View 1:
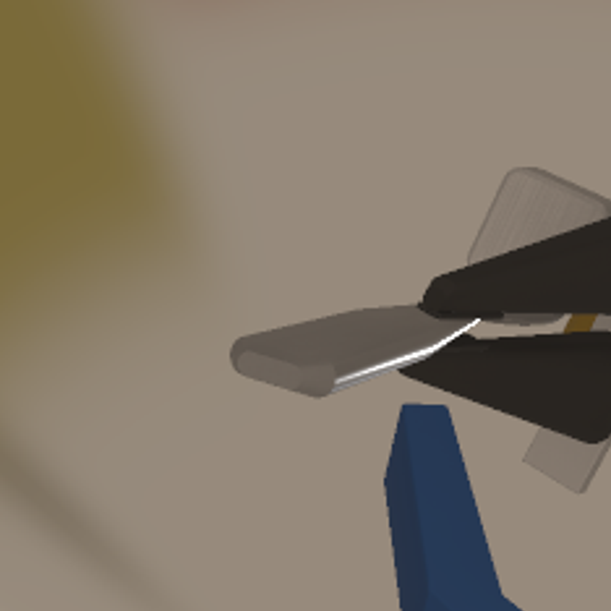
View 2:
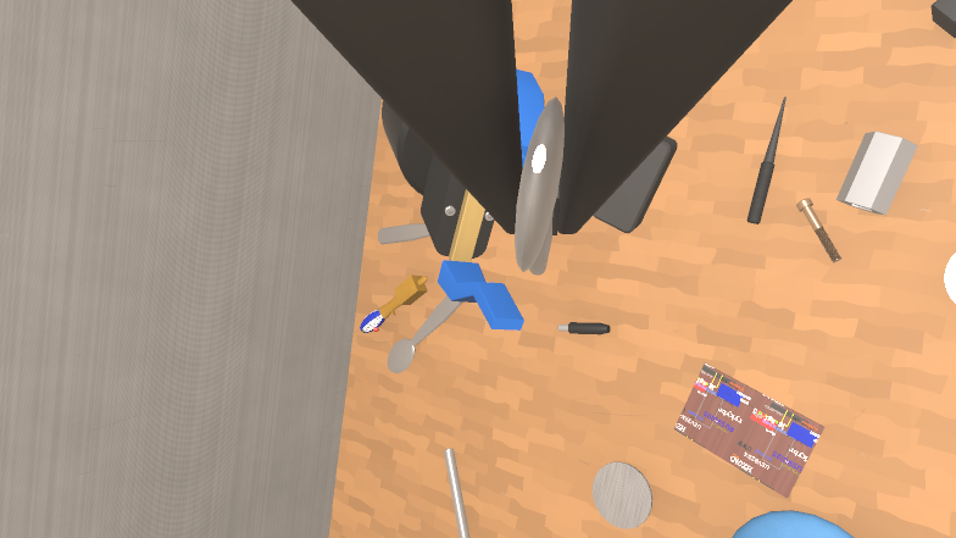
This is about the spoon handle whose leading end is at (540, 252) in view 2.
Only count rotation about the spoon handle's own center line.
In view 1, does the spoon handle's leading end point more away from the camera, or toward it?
toward
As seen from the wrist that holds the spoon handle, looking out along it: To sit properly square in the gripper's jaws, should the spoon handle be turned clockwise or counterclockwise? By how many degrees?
12 degrees counterclockwise
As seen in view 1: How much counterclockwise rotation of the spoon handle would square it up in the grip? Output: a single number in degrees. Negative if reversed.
-12
